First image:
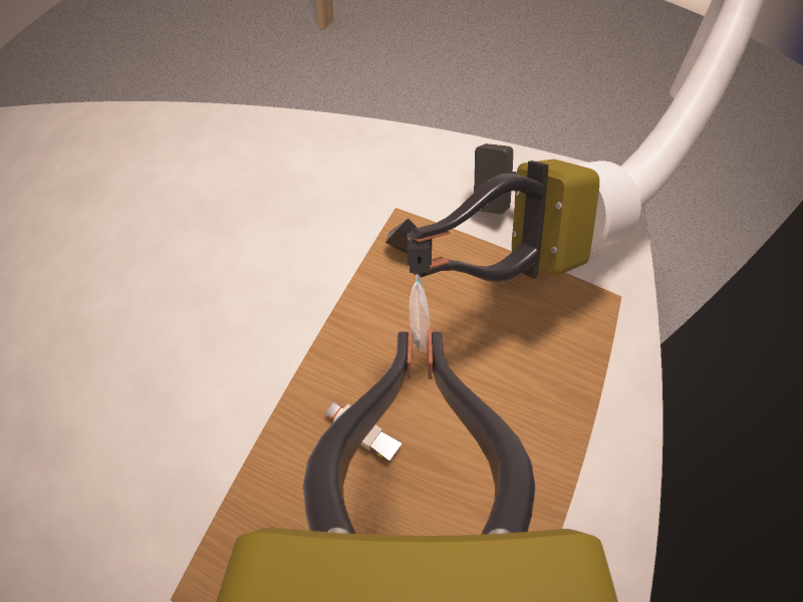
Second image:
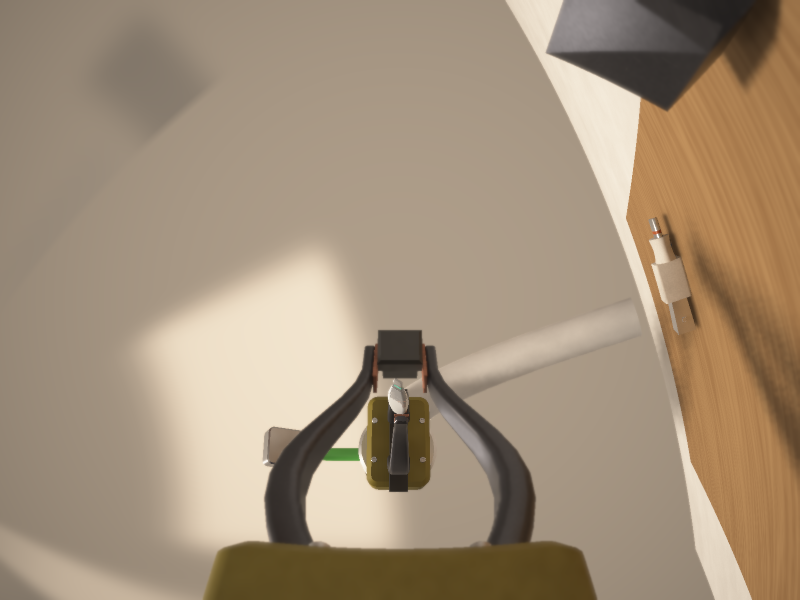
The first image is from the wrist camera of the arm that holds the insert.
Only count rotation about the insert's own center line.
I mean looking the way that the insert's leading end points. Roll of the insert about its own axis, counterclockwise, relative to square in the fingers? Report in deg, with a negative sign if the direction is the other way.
+32
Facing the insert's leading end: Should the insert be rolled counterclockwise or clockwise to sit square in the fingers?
Counterclockwise
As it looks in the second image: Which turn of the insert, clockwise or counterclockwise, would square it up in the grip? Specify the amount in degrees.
Counterclockwise, 32°
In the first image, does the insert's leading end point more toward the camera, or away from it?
Away
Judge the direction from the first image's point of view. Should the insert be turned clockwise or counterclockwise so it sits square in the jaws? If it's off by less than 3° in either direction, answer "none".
Clockwise
